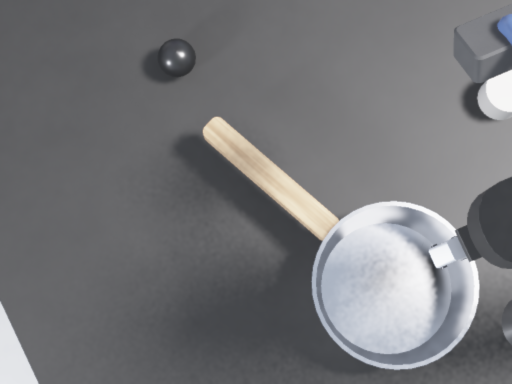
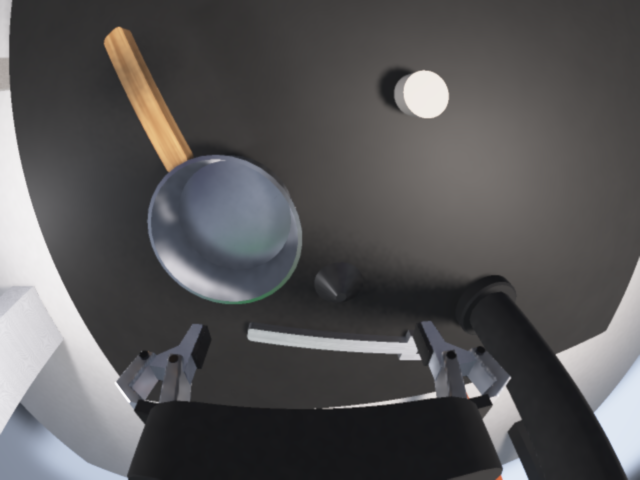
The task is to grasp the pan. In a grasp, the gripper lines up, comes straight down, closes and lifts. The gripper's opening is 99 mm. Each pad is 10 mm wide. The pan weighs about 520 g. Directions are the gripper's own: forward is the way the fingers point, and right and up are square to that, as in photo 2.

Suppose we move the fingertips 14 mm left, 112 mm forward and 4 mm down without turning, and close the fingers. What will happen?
The fingers miss it, and close on air.

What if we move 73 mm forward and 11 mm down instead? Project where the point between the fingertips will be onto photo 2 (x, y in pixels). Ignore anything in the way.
[311, 271]

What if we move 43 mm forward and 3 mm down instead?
[311, 286]

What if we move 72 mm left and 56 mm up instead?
[136, 225]

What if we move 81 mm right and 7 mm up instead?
[473, 312]

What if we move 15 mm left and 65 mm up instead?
[266, 200]

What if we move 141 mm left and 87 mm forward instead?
[139, 249]

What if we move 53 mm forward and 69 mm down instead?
[312, 350]
